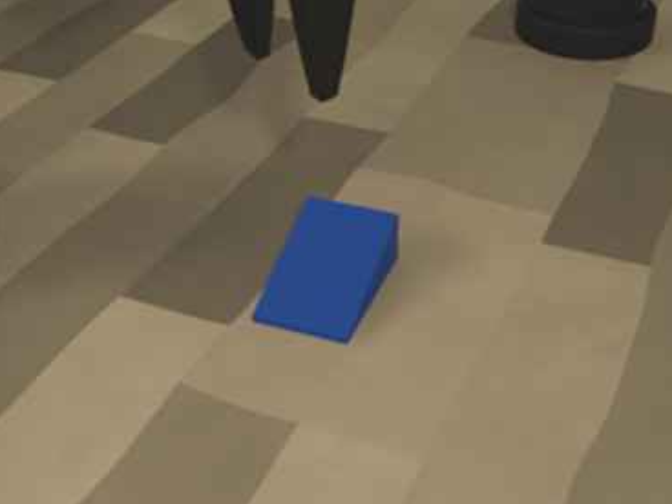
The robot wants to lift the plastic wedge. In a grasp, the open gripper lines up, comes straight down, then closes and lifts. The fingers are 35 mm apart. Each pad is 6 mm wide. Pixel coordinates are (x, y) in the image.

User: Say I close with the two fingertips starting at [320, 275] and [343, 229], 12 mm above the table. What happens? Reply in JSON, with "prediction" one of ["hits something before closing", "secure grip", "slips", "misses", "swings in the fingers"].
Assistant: {"prediction": "hits something before closing"}
